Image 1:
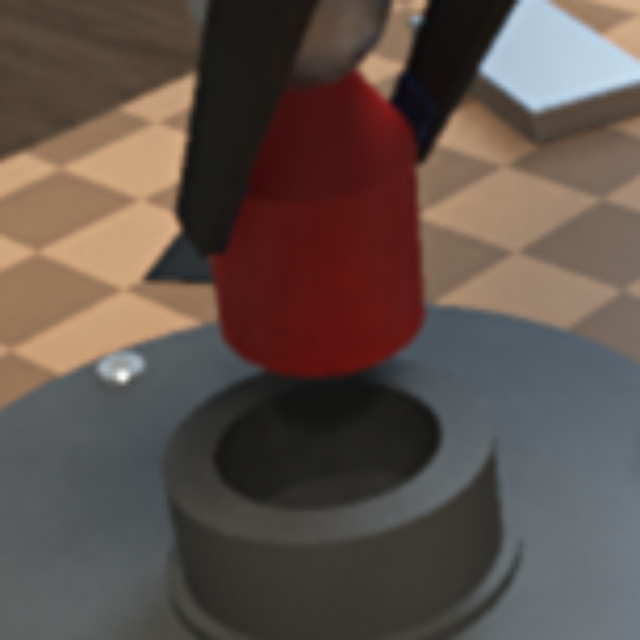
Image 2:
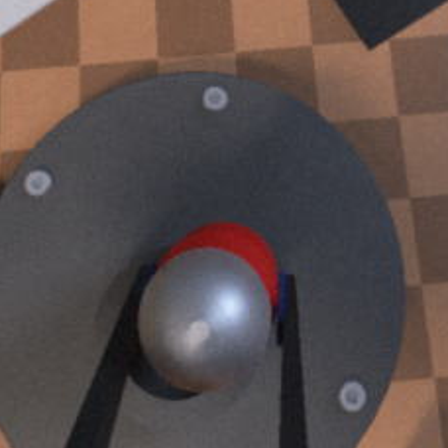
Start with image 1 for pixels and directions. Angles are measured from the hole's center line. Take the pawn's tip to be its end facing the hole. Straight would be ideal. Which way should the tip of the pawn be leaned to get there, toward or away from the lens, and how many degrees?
Toward the lens, 4°

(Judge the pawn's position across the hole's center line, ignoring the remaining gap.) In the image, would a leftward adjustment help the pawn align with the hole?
Yes

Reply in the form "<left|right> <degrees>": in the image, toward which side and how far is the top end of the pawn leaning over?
right 2

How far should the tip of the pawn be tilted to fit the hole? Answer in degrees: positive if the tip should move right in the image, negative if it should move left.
+2°

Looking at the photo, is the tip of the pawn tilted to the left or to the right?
To the left.

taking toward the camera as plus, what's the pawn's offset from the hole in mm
-16.1 mm

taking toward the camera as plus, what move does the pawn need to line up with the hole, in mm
+16.1 mm

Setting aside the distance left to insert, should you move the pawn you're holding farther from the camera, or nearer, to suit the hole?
Nearer
